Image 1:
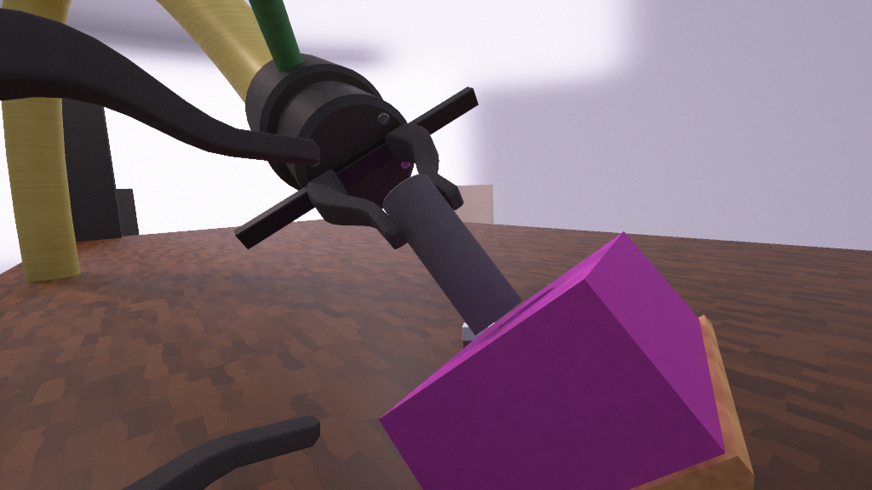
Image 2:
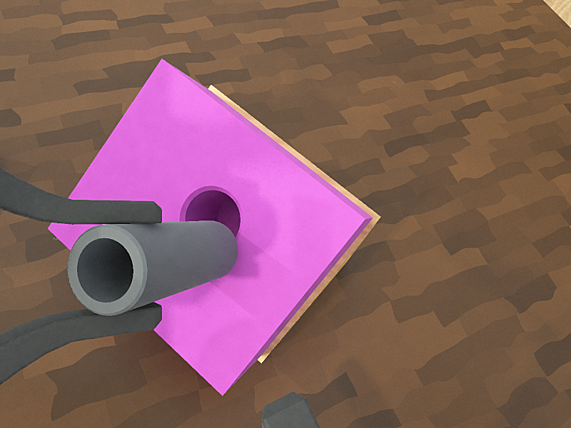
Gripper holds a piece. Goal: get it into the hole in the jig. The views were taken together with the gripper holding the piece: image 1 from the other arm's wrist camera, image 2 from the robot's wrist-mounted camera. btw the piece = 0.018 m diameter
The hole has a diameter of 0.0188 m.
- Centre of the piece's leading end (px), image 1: (498, 317)
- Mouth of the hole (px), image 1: (526, 307)
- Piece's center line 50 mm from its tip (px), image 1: (405, 192)
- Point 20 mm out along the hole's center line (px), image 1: (487, 256)
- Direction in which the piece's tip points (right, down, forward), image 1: [0.58, 0.79, -0.19]
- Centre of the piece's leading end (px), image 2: (210, 250)
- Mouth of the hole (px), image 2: (210, 219)
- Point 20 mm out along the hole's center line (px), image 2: (180, 220)
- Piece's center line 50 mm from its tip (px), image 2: (106, 269)
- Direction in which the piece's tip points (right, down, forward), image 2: [0.24, 0.00, 0.97]
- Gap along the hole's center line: 2.5 mm
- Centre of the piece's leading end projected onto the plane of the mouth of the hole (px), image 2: (213, 249)
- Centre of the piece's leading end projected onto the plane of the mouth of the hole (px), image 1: (503, 324)

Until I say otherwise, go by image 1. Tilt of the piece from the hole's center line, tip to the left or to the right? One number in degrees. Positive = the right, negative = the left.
0
